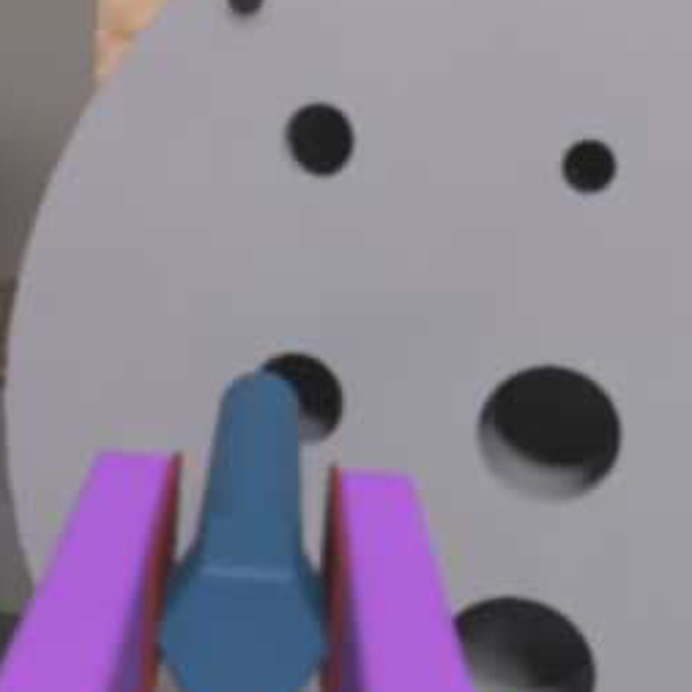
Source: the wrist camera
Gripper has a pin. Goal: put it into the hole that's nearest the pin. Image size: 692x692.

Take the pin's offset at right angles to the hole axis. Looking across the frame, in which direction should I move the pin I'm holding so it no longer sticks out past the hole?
To the right.
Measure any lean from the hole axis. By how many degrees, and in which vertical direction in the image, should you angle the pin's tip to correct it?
2° down
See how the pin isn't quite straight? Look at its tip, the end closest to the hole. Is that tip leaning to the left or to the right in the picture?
Left
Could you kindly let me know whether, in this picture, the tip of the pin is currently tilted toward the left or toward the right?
The tip is tilted toward the left.
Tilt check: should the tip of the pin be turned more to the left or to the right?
right
